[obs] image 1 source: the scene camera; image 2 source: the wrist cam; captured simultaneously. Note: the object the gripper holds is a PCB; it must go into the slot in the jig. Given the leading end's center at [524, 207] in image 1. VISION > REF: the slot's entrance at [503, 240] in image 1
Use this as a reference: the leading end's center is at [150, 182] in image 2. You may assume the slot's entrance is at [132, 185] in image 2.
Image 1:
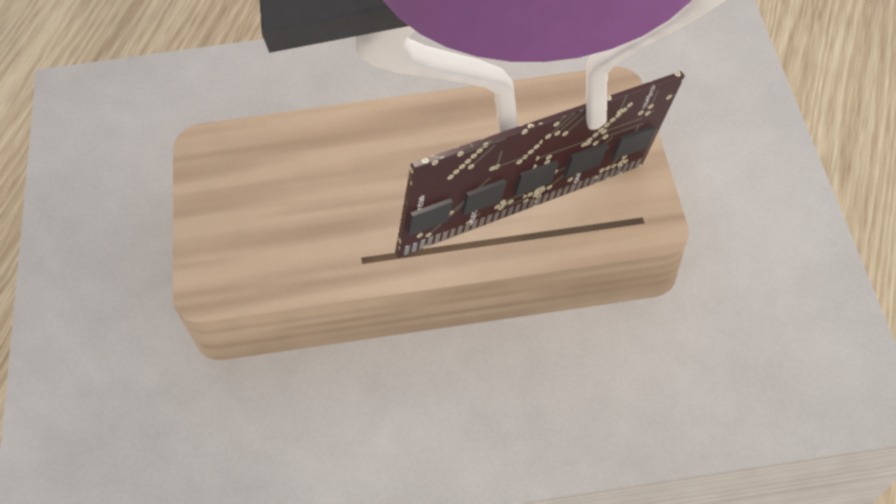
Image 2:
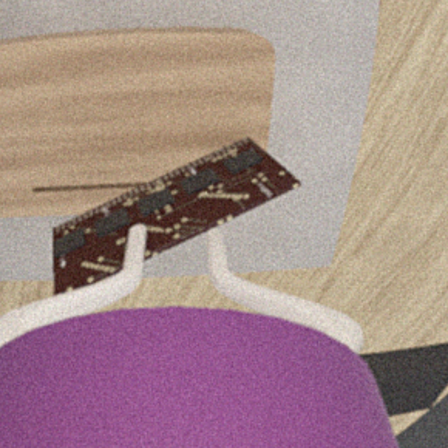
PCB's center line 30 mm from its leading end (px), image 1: [551, 127]
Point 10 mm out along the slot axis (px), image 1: [503, 218]
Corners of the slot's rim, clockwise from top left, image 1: [365, 256], [638, 217], [640, 224], [366, 263]
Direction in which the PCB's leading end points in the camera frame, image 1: [-0.14, 0.55, 0.83]
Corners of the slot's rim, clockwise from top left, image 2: [34, 187], [232, 179], [232, 184], [35, 192]
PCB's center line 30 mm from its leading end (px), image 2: [174, 234]
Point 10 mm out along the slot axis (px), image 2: [132, 199]
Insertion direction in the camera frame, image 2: [-0.06, -0.53, 0.85]
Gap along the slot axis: 6.9 mm
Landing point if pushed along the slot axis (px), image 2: [149, 173]
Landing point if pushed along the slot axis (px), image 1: [523, 223]

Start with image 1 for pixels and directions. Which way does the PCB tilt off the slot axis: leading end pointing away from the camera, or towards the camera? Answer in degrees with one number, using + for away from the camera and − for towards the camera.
-2

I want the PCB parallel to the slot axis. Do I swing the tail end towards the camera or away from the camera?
Towards

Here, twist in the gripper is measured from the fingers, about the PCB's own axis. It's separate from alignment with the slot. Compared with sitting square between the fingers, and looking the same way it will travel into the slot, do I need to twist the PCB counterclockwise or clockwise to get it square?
clockwise

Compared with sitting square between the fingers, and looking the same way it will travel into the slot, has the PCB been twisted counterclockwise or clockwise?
counterclockwise

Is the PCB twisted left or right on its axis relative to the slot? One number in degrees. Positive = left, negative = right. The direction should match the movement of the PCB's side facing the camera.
-21

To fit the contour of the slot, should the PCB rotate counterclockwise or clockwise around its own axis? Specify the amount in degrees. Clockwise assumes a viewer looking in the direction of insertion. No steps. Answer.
Clockwise, 21 degrees

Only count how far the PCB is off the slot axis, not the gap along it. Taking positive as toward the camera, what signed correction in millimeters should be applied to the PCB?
+5.2 mm

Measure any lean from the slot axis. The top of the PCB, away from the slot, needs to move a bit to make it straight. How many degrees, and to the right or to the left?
11° to the left

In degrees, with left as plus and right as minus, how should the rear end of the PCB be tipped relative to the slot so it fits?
+11°
